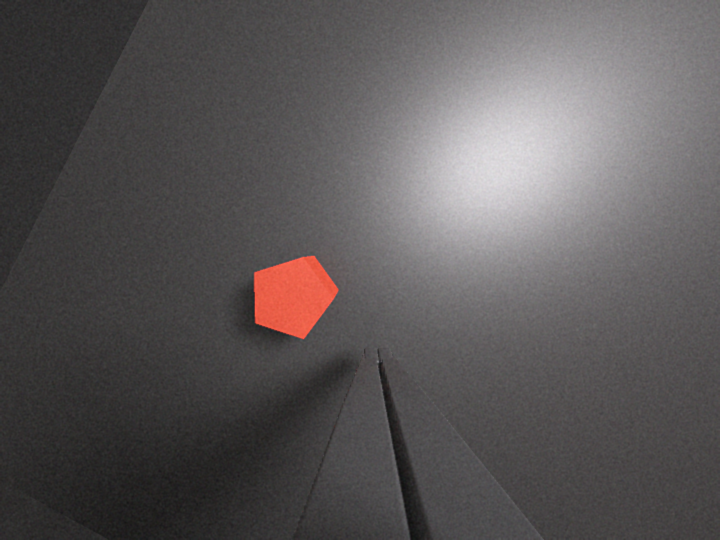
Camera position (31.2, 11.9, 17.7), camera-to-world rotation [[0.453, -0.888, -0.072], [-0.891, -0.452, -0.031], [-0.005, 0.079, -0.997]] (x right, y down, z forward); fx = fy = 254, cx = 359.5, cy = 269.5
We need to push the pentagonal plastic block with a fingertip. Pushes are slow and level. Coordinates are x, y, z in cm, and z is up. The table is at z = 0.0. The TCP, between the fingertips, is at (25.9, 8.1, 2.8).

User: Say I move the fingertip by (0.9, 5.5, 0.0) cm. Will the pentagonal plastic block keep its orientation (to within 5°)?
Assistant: Yes.

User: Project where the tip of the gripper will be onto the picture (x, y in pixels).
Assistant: (302, 303)
